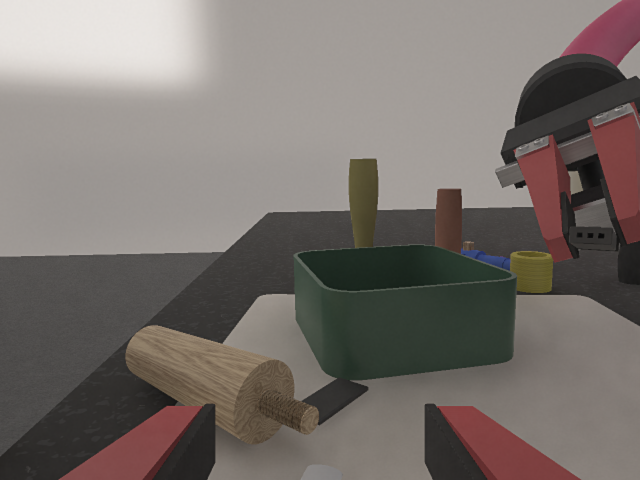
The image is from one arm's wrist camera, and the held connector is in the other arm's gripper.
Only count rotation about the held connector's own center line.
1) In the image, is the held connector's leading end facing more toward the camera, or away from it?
toward
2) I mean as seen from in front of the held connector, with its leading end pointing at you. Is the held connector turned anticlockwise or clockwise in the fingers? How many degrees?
20 deg clockwise
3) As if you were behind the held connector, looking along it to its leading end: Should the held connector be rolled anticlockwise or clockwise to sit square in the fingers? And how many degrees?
20 deg clockwise
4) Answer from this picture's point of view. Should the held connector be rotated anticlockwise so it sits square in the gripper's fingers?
yes
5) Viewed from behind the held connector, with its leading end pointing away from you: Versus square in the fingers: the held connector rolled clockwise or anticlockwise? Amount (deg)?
20 deg anticlockwise
